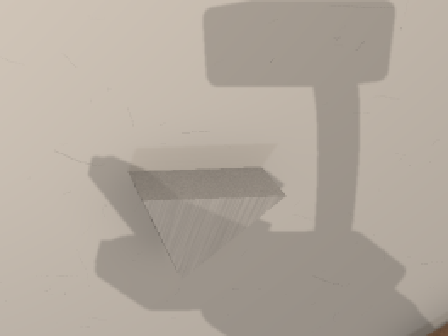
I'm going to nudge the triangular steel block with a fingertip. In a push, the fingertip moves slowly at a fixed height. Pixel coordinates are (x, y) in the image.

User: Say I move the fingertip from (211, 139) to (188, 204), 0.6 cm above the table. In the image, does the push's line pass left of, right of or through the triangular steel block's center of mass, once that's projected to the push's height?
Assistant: Through it

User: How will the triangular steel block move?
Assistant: It slides along with almost no turn.
